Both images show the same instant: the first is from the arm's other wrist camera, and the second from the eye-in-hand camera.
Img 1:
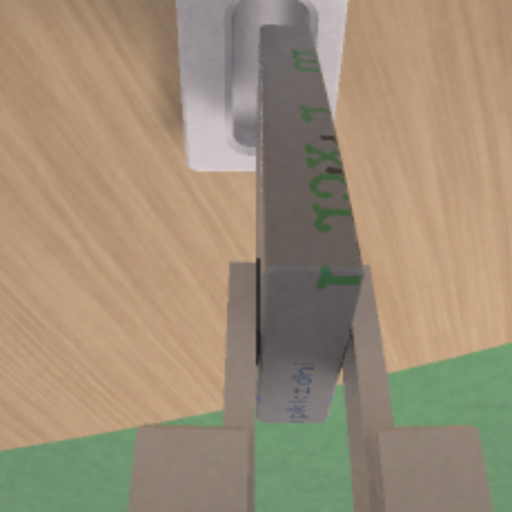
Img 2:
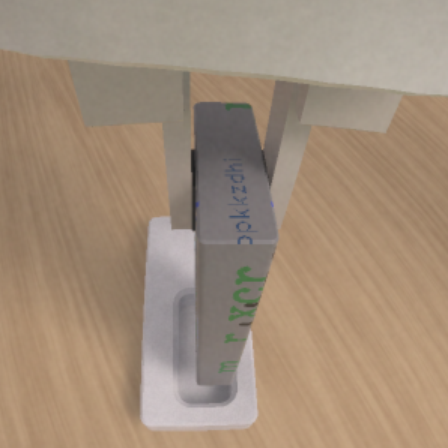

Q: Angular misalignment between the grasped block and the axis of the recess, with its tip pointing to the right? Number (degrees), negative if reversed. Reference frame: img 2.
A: 0

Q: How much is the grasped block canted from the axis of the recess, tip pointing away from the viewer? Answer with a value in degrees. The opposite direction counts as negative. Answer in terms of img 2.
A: 0

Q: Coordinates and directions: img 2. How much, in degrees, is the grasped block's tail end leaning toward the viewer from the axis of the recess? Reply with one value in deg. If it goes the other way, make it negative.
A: 0
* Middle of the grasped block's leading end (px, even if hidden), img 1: [282, 93]
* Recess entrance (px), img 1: [269, 80]
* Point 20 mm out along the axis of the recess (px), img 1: [271, 113]
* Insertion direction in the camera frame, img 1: [0.02, -0.77, 0.64]
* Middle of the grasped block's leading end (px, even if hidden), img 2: [212, 334]
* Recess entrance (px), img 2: [203, 343]
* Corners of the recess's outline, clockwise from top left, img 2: [177, 291], [226, 291], [233, 401], [178, 402]
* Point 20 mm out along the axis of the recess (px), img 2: [205, 324]
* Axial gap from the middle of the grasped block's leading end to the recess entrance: 0.009 m
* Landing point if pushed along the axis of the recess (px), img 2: [211, 342]
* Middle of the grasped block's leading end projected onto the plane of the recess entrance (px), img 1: [280, 79]

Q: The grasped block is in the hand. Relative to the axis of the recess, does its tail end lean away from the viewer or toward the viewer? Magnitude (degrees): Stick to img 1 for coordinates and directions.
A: 0°
